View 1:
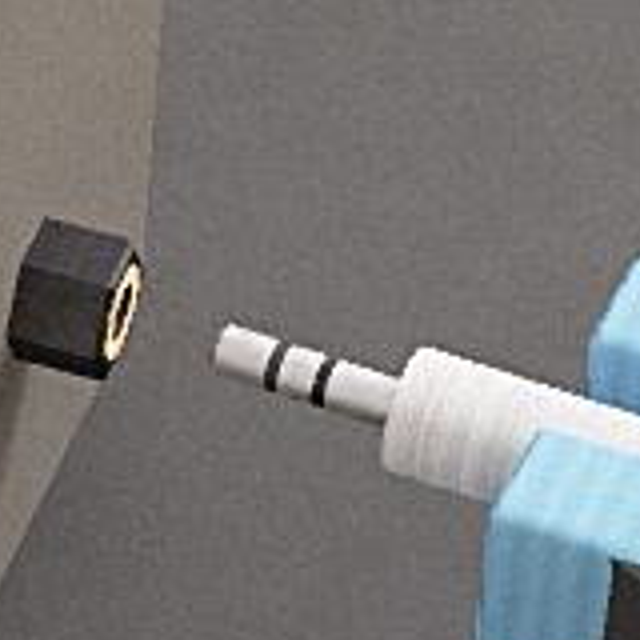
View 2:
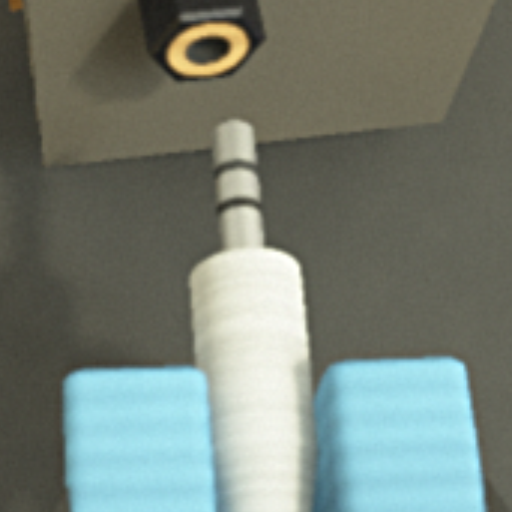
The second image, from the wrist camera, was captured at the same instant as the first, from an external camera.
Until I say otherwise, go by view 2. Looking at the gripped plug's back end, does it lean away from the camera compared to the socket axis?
No

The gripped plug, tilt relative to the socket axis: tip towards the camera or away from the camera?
Away

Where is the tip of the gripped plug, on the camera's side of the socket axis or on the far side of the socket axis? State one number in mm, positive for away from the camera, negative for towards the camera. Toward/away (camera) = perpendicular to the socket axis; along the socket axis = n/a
2.0
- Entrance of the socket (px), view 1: (121, 312)
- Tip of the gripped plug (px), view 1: (217, 347)
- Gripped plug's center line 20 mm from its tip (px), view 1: (487, 435)
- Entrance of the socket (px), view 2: (207, 50)
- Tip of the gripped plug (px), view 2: (231, 128)
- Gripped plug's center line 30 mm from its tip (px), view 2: (261, 464)
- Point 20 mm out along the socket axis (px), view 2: (249, 259)
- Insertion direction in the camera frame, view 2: [-0.15, -0.93, 0.34]
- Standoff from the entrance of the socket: 6.7 mm
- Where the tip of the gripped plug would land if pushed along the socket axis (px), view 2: (218, 62)
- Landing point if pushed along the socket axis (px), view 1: (125, 322)
